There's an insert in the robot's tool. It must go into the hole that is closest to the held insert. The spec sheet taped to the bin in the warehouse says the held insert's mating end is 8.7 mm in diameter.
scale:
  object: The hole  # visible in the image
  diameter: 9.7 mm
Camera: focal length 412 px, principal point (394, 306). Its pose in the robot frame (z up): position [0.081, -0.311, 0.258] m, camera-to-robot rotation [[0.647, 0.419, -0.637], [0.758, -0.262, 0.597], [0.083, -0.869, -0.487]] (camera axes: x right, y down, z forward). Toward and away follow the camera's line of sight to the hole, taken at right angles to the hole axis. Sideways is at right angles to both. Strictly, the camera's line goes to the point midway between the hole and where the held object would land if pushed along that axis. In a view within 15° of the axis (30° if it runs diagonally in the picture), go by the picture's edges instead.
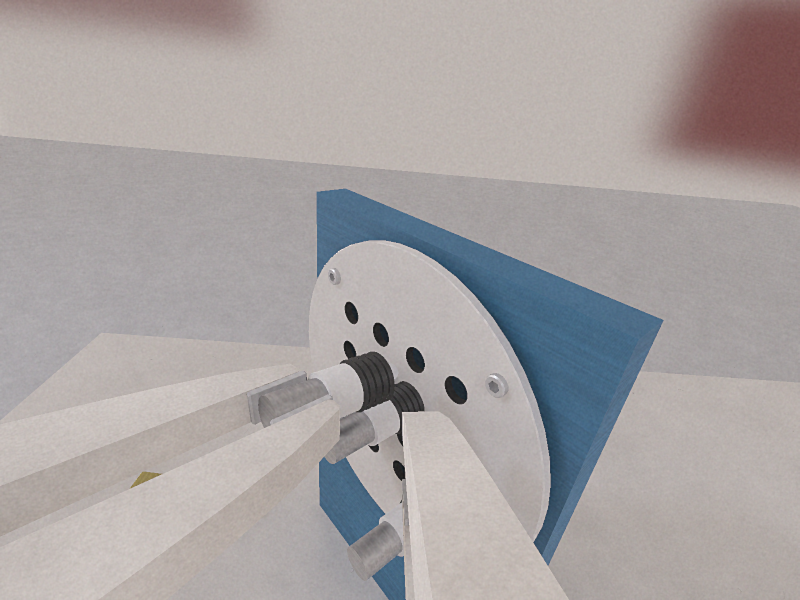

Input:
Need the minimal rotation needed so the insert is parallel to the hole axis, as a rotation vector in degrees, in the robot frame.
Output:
[5, 0, 0]
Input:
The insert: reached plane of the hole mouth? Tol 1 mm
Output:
No
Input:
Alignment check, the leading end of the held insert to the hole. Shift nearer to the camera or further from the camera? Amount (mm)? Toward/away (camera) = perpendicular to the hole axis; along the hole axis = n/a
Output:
4.6 mm further
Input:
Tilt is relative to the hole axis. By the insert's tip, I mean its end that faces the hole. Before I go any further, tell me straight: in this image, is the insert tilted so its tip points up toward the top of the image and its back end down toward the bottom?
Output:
No
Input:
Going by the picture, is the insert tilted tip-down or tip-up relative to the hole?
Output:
tip-down
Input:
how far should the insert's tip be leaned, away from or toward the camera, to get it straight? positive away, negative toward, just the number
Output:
-4°
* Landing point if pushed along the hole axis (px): (422, 357)
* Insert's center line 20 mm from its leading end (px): (342, 389)
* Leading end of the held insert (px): (393, 370)
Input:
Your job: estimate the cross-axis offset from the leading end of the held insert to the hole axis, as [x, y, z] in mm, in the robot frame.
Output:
[-3.2, 0.0, -3.2]
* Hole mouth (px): (415, 360)
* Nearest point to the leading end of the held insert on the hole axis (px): (386, 373)
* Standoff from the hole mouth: 12.9 mm
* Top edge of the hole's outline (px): (409, 347)
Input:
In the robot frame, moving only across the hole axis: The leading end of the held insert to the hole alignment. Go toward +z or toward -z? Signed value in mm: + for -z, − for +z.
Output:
3.2
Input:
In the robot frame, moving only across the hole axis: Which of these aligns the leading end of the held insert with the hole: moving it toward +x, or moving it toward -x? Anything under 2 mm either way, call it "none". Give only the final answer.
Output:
-x
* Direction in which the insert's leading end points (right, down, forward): [0.75, -0.18, 0.64]
